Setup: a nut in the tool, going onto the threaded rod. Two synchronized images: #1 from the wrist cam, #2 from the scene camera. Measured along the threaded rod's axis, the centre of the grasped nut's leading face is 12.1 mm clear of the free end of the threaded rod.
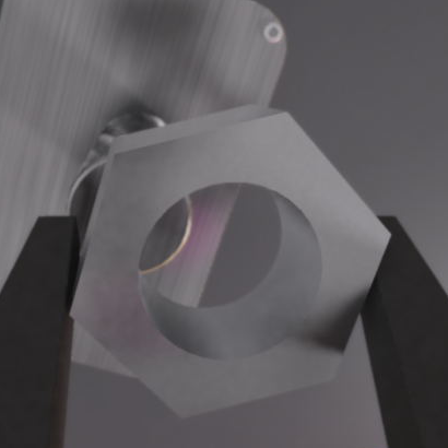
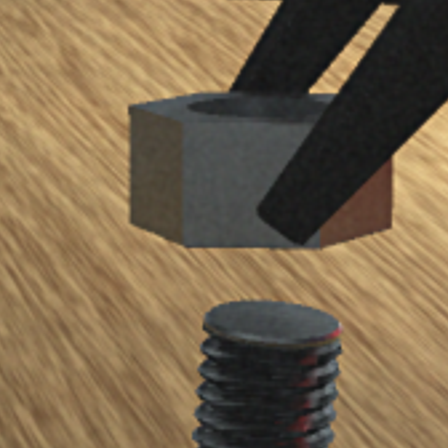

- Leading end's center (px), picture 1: (207, 236)
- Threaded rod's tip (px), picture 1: (128, 217)
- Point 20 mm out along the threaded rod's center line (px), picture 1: (123, 254)
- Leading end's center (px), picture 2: (260, 227)
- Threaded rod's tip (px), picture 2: (273, 318)
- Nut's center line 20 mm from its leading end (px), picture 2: (260, 109)
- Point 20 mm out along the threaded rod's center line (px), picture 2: (284, 201)
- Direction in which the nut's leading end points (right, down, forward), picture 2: [-0.01, 0.98, 0.18]
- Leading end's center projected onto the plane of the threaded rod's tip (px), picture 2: (254, 295)
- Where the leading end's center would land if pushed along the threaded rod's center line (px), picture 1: (202, 215)
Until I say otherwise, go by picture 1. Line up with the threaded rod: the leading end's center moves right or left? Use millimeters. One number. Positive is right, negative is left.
-13.4
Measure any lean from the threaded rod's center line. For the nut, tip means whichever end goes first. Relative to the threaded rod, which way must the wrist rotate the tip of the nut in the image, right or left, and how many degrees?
Right, 5 degrees
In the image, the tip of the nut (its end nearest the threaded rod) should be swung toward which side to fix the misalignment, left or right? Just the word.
right
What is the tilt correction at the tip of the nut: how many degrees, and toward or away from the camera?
4° toward the camera
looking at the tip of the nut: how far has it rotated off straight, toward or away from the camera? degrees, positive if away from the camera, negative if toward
+4°
